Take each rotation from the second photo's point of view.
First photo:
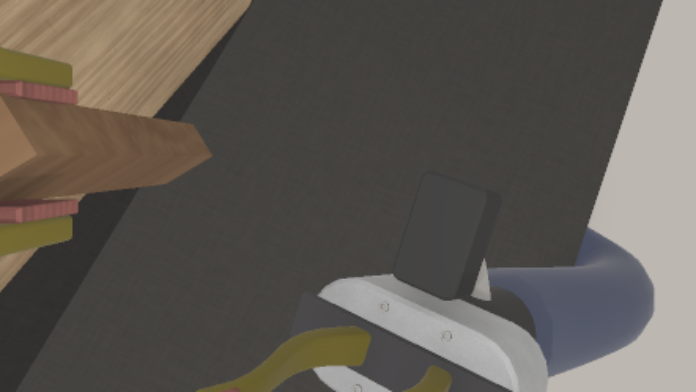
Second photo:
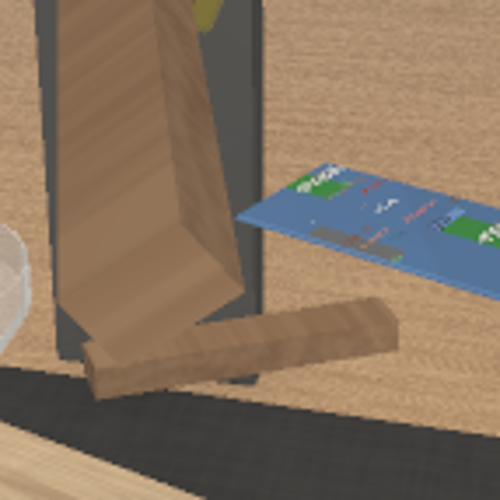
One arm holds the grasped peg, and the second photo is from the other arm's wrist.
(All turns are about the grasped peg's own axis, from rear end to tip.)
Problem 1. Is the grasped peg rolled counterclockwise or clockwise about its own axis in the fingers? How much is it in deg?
clockwise, 31.4°
